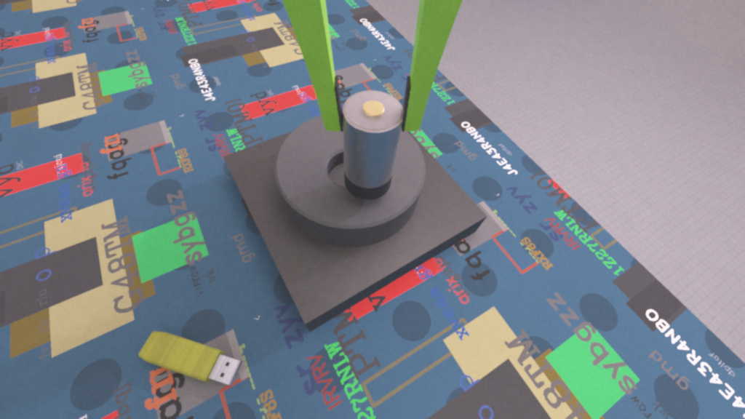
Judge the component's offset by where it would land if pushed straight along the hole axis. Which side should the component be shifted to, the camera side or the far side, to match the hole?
The far side, 15.6 mm.

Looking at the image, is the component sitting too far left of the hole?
No

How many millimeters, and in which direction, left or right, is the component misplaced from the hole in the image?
10.3 mm, right
